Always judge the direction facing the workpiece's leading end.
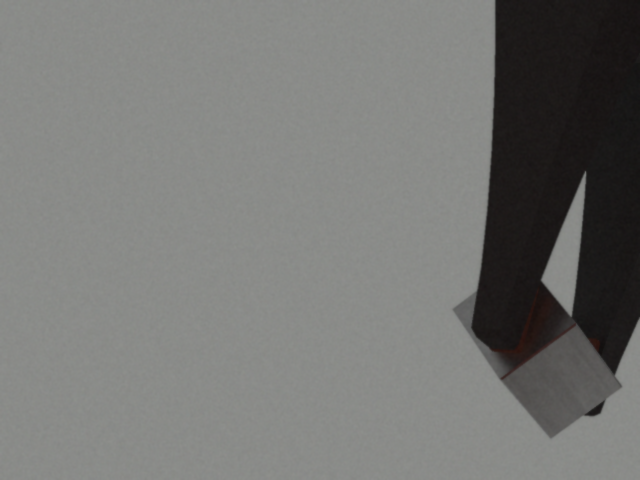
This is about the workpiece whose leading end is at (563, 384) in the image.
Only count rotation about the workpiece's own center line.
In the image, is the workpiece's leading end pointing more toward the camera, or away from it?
Toward

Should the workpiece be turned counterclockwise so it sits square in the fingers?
Yes

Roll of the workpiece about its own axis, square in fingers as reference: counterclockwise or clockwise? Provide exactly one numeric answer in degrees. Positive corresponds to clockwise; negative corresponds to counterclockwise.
7
